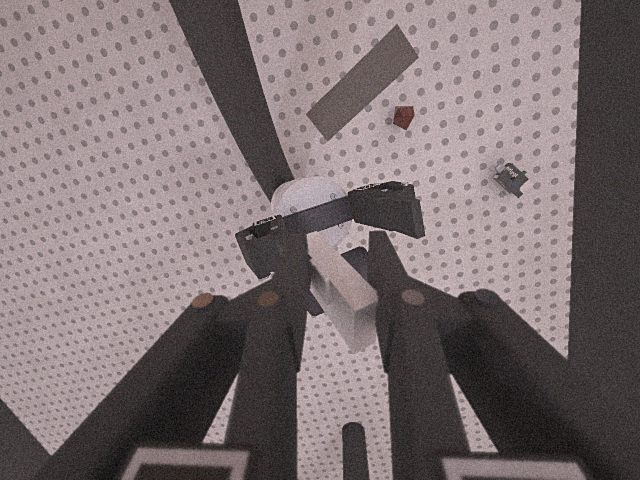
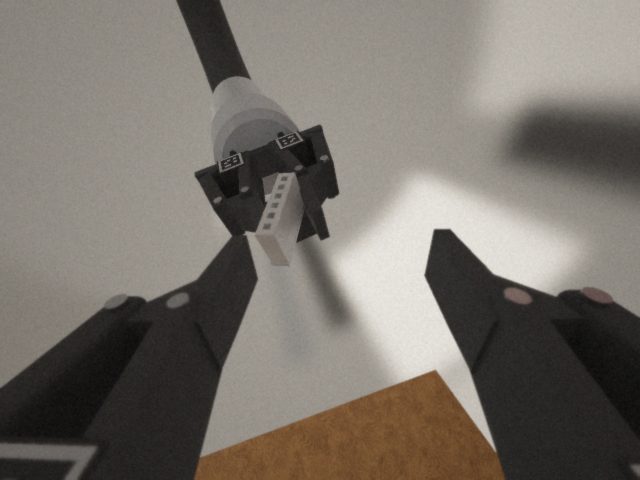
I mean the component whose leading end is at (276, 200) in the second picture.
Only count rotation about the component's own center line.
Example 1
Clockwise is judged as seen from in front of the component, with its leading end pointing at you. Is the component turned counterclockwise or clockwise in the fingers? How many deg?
Clockwise, 30 degrees
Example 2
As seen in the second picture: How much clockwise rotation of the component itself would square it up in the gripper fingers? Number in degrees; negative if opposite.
-30
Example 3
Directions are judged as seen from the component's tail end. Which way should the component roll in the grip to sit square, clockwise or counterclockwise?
Clockwise
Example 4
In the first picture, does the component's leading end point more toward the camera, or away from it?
Away
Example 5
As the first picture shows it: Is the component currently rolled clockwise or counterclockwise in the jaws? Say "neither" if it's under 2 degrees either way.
Counterclockwise
